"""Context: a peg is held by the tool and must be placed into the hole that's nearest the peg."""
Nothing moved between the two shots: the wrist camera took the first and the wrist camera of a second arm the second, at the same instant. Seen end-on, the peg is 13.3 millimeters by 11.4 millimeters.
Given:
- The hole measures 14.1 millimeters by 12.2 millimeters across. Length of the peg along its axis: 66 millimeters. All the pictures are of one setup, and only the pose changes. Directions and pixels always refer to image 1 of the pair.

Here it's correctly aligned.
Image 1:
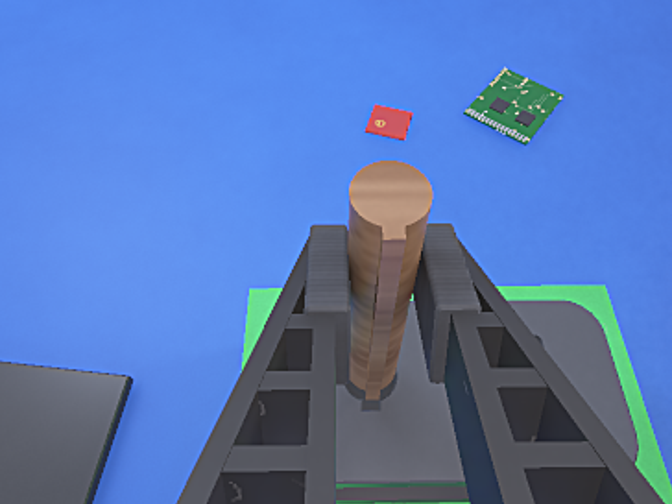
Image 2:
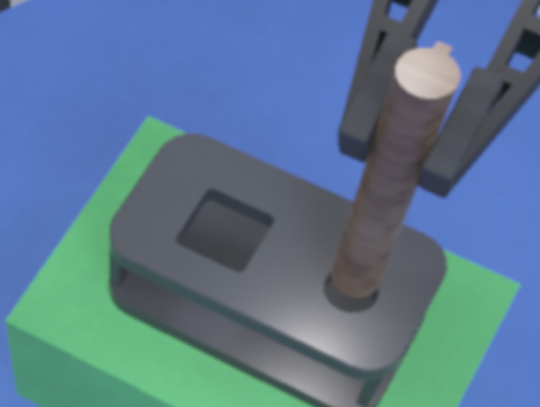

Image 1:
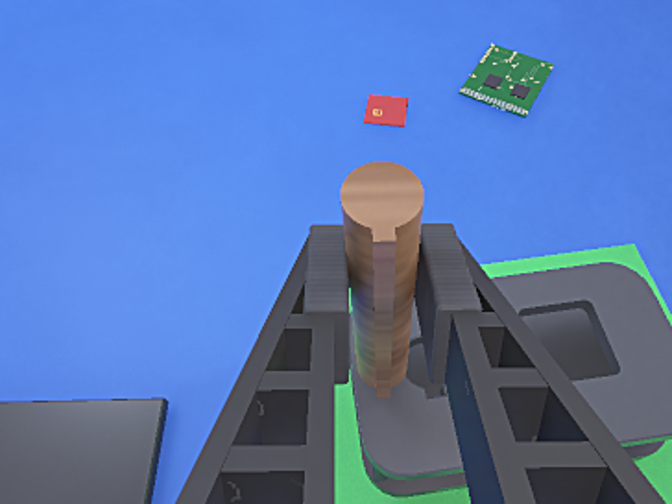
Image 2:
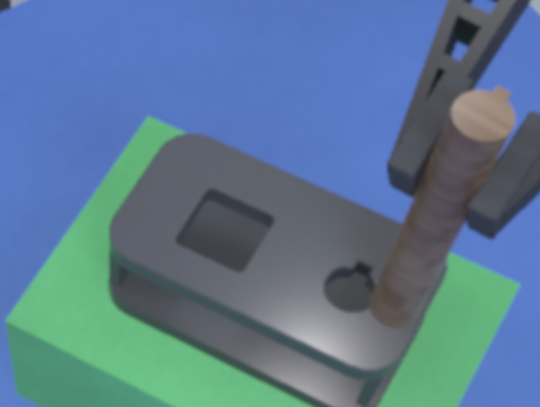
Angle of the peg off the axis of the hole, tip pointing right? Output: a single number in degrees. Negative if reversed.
+1.0

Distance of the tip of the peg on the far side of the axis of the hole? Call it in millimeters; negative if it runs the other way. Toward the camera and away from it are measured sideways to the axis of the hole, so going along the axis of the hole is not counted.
-3.3

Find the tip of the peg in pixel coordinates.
(381, 364)

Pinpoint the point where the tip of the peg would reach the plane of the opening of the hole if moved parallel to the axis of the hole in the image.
(381, 366)

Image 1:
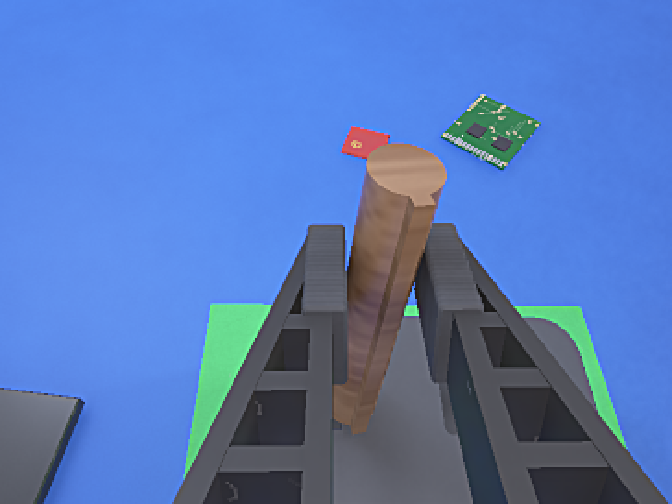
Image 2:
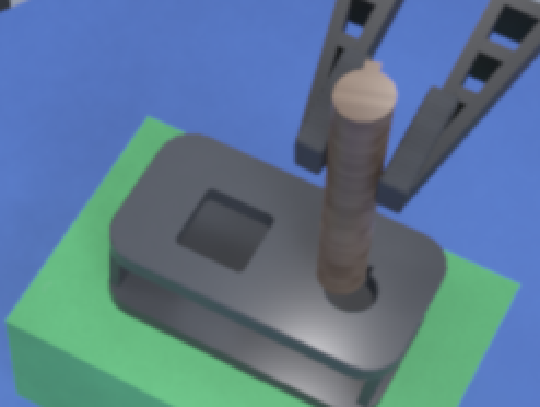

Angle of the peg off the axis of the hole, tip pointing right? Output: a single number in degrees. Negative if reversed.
-3.4

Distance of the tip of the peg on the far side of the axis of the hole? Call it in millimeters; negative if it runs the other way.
-1.7

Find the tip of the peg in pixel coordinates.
(349, 399)

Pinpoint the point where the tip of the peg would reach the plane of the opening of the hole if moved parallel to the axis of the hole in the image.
(349, 400)
